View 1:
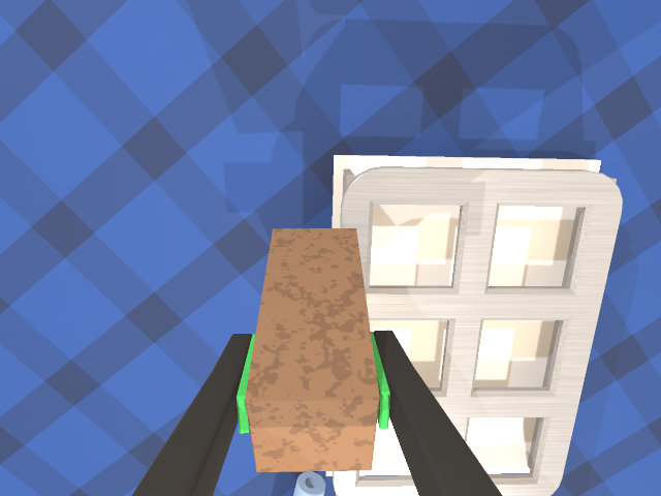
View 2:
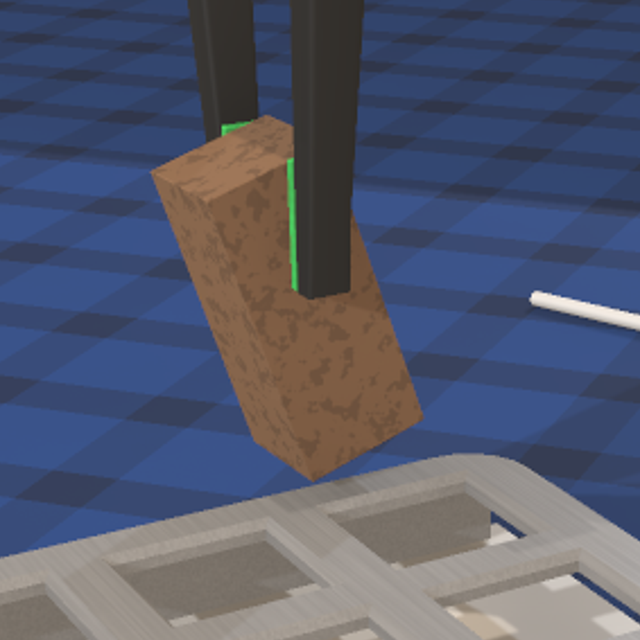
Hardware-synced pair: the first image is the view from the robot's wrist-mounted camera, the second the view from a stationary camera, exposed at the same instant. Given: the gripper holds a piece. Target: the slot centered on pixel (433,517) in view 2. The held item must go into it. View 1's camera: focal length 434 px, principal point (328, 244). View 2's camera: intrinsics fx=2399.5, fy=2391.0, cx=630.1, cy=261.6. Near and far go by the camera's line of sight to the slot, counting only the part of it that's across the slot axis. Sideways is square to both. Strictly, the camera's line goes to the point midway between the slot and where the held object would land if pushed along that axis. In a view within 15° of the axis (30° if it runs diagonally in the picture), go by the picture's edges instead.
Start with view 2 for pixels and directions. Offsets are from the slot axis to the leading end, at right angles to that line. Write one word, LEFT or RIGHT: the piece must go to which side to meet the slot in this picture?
RIGHT
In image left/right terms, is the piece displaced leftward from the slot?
Yes
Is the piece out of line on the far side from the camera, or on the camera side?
On the far side from the camera, 36.1 mm.
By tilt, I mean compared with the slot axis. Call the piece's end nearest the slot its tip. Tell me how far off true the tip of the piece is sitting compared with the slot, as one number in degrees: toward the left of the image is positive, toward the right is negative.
-16°
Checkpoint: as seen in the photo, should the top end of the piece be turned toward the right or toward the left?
right
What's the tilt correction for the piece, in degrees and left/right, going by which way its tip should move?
16° left
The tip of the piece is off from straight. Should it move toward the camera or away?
toward
